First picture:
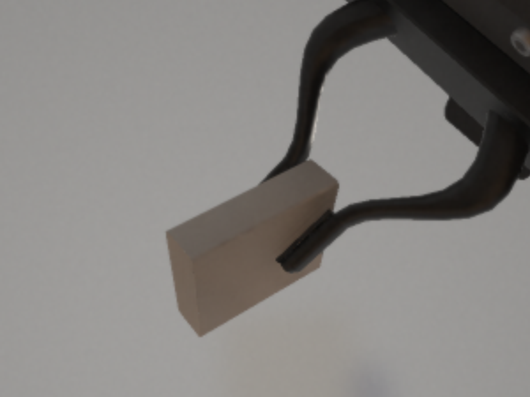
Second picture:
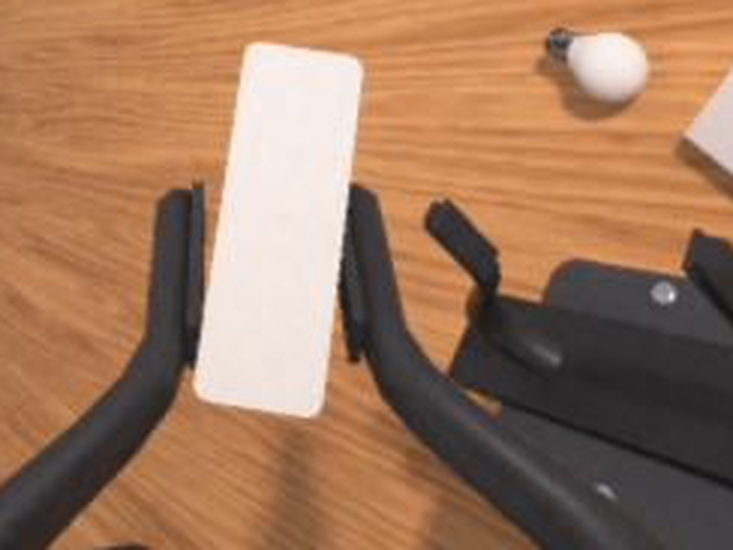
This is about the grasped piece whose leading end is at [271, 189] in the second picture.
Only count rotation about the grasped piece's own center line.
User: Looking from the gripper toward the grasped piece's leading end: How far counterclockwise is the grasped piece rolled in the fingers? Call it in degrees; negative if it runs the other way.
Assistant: -10

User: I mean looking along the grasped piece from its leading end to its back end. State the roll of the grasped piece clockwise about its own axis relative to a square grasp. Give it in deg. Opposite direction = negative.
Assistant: -10

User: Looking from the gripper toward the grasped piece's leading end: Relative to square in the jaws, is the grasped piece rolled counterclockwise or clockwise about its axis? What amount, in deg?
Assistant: 10° clockwise
